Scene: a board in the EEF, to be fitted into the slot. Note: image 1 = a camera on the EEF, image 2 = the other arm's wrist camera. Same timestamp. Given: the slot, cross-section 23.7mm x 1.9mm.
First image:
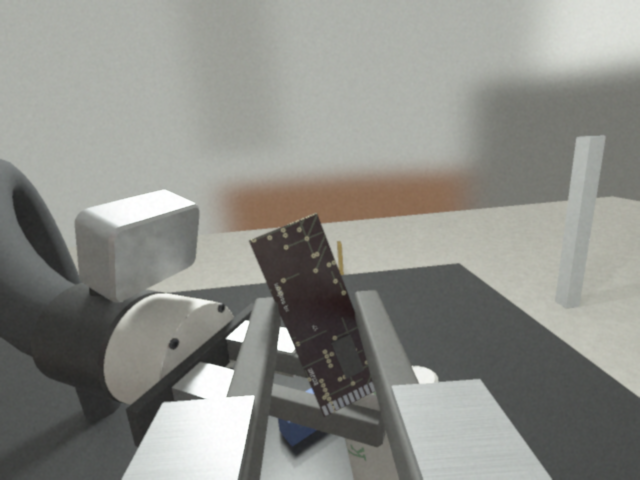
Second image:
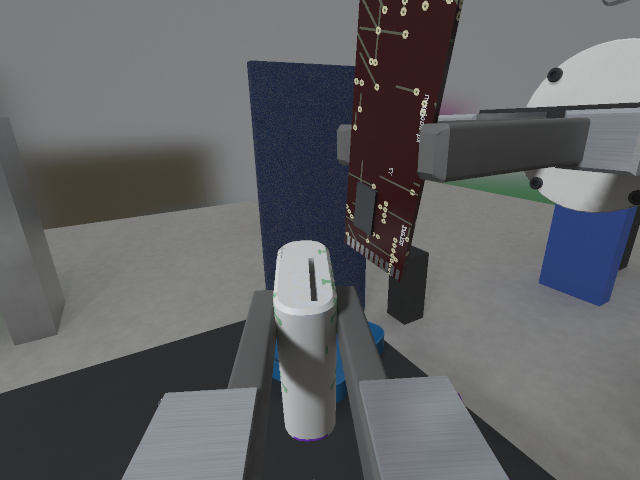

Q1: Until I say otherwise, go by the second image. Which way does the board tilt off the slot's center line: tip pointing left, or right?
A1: Left
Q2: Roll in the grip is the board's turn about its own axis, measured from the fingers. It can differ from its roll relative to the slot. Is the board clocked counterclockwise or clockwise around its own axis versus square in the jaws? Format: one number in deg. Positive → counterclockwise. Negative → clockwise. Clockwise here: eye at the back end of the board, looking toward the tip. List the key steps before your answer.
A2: Across its tip, its midline runs from (346, 241) to (401, 281)
Square in the fingers, that would run from (351, 239) to (396, 284)
So it's rolled about 10° counterclockwise
Answer: 10
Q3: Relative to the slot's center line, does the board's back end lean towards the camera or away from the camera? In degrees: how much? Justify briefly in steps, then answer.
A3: If it were straight, the board would be seen about 59° from end-on
It's seen about 50° from end-on
Its back end leans 59 - 50 = 9° towards the camera, so its tip points away from the camera
Answer: 9° towards
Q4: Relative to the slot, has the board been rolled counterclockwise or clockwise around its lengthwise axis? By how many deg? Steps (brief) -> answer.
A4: Across its tip, its midline runs from (346, 241) to (401, 281)
Matched to the slot, that would run from (365, 237) to (379, 288)
So it's rolled about 35° counterclockwise
Answer: 35° counterclockwise
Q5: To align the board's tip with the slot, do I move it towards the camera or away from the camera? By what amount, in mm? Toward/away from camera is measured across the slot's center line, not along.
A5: 2.3 mm towards
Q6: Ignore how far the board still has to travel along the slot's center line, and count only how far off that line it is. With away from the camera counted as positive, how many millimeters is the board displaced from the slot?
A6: 2.3 mm
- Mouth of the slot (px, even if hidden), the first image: (369, 380)
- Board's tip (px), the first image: (353, 401)
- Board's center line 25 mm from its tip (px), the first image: (328, 338)
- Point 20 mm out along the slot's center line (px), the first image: (360, 335)
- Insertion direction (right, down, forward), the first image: [0.20, 0.95, 0.24]
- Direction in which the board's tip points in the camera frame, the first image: [0.36, 0.92, 0.17]
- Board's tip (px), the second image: (371, 260)
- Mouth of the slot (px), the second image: (312, 277)
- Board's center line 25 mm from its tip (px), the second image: (381, 187)
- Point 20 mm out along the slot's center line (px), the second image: (310, 217)
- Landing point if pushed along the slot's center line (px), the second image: (371, 274)
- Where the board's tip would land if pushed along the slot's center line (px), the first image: (356, 413)
